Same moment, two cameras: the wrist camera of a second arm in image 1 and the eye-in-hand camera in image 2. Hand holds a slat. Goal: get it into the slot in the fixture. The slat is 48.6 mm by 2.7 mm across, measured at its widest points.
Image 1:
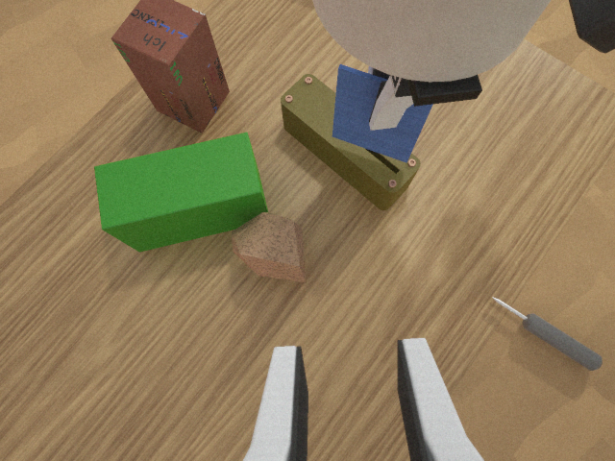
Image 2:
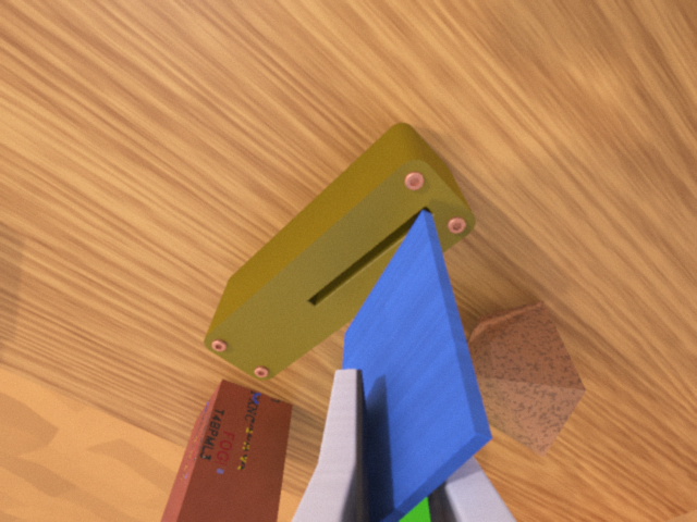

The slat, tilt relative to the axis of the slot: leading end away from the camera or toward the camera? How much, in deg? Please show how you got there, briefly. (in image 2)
Leading end at [383, 279]
50 mm back along its center line: [391, 434]
If it were straight, that would be at [401, 435]
The difference has a component of 1.5 px toward the camera
At about 3.15 px/mm, that's 1.5 / 3.15 = 0.5 mm
Its tail end leans asin(0.5 / 50) = 1° that way, so its leading end points away from the camera
Answer: 1° away

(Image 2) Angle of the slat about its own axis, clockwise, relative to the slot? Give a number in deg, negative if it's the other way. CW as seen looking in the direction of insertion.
-21

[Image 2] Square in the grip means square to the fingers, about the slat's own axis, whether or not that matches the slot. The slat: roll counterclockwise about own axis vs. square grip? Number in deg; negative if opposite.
-31

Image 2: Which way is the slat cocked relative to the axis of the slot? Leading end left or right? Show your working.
Leading end at [383, 279]
50 mm back along its center line: [391, 434]
If it were straight, that would be at [401, 435]
The difference has a component of 10.4 px left
At about 5.29 px/mm, that's 10.4 / 5.29 = 2.0 mm
Its tail end leans asin(2.0 / 50) = 2° that way, so its leading end points right
Answer: right

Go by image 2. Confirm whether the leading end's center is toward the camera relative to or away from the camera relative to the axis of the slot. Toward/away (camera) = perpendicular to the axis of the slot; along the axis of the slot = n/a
away

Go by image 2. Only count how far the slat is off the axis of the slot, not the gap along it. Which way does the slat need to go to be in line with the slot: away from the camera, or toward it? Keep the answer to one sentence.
It needs to go toward the camera.

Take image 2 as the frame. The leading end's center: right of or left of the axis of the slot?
right

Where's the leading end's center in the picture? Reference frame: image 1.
[369, 148]

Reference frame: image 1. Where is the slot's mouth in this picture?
[368, 147]

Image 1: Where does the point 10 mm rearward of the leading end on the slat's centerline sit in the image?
[371, 139]

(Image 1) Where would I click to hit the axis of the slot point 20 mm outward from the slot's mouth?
[372, 132]

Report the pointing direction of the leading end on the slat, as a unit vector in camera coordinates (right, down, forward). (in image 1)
[0.01, 0.31, 0.95]

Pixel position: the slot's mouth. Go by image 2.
[366, 260]

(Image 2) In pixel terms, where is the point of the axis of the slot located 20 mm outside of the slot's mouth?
[368, 302]

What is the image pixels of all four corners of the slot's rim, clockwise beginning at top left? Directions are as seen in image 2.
[307, 301], [425, 206], [433, 214], [315, 306]

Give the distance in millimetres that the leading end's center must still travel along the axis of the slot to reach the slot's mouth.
9.1 mm

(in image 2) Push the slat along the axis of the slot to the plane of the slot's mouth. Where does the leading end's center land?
[381, 261]

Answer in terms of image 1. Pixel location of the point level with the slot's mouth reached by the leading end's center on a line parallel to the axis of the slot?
[368, 154]
